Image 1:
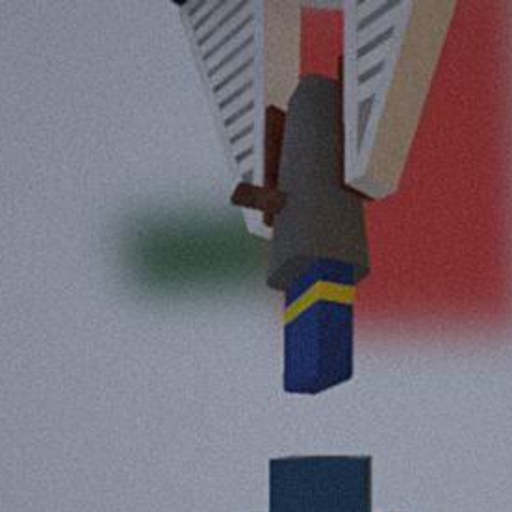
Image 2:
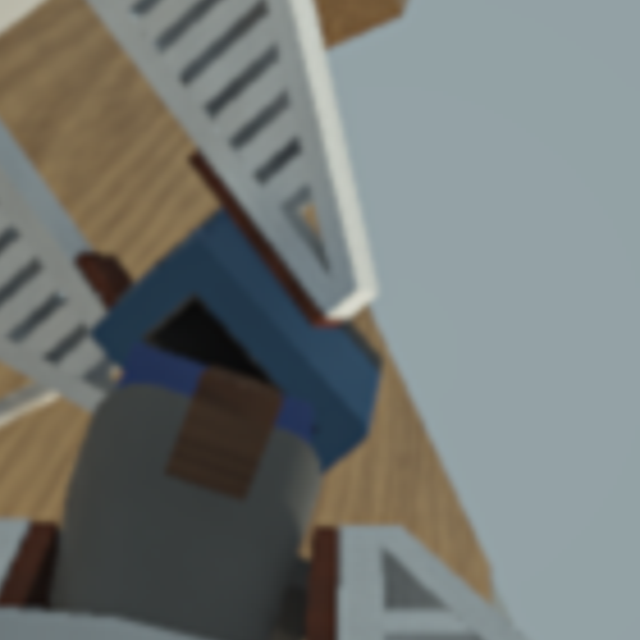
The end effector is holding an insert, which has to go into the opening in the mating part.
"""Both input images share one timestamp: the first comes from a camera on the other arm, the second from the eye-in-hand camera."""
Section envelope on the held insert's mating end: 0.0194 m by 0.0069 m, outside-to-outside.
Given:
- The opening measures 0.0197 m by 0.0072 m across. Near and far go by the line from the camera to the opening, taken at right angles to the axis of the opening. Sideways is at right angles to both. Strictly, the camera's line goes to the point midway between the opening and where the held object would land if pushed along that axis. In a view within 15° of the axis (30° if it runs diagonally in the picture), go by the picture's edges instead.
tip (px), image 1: [316, 386]
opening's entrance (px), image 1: [326, 456]
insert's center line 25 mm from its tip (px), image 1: [317, 261]
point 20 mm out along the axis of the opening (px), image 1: [326, 354]
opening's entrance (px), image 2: [230, 383]
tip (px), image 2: [214, 401]
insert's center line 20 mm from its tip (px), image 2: [195, 481]
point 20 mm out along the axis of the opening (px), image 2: [199, 440]
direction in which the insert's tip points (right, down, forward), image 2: [-0.01, -0.34, 0.94]
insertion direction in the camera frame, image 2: [0.06, -0.27, 0.96]
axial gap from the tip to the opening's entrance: 14 mm
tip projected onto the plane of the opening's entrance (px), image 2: [234, 364]
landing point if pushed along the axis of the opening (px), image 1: [316, 457]
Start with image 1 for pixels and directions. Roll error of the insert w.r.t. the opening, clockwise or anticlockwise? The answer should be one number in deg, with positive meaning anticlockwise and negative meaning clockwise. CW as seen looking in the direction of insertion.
28
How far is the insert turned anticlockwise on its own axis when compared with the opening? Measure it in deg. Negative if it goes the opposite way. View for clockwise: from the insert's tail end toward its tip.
28
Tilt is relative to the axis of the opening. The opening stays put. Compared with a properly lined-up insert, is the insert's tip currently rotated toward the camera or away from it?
The tip is rotated 6° toward the camera.
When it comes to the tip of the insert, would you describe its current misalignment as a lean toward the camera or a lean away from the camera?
Toward
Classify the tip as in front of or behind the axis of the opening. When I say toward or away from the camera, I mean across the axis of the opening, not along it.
in front
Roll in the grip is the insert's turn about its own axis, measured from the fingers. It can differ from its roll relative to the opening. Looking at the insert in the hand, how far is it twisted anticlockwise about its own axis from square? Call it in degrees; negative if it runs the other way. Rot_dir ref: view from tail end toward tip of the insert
-20
